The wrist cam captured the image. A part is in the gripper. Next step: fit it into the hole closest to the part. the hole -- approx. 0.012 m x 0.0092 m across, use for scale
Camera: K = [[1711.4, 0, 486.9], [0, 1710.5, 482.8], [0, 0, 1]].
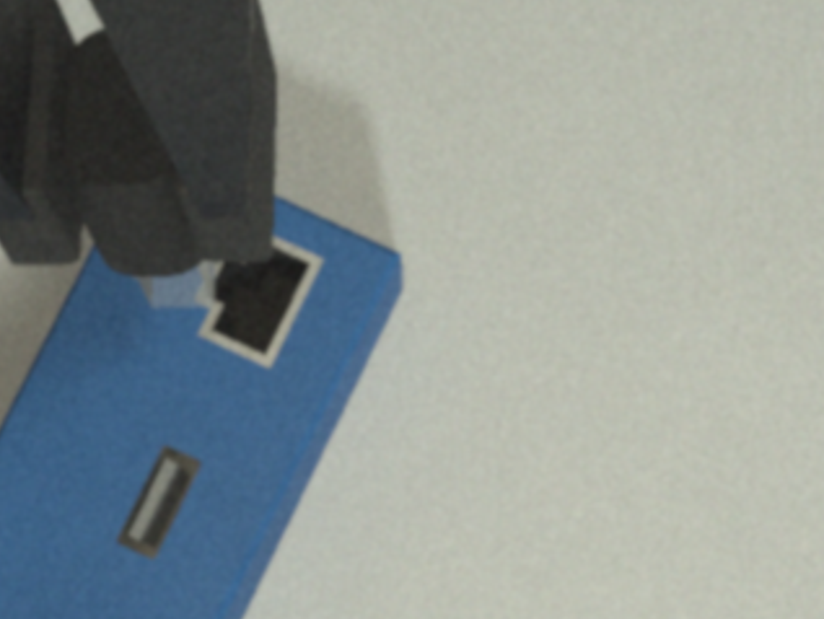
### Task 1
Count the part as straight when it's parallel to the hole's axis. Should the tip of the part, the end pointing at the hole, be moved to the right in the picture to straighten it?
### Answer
No

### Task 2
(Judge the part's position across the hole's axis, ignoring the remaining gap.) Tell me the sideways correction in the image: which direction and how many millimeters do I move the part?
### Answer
Right, 7.1 mm

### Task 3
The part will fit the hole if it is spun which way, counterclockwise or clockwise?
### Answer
clockwise

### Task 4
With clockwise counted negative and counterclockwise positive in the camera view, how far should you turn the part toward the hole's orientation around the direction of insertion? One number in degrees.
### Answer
-26°

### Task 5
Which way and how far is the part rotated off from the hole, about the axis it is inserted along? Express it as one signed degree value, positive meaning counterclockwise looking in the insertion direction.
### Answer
+26°

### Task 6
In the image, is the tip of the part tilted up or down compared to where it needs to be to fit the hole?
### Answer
down

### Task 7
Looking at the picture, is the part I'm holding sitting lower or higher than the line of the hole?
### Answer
higher

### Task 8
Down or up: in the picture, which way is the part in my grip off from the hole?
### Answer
up

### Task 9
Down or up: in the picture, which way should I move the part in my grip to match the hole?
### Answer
down
